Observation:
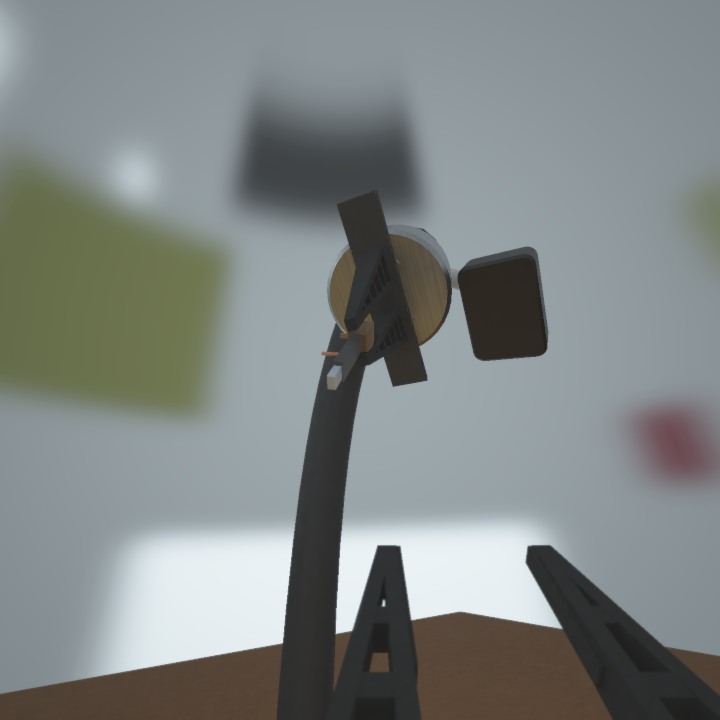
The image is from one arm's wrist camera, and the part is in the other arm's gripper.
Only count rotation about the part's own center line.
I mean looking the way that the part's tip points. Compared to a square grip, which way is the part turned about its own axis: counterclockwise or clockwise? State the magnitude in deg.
Counterclockwise, 17 degrees
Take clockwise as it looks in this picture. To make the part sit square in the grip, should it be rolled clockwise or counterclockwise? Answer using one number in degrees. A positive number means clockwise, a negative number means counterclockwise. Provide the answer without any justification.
-17
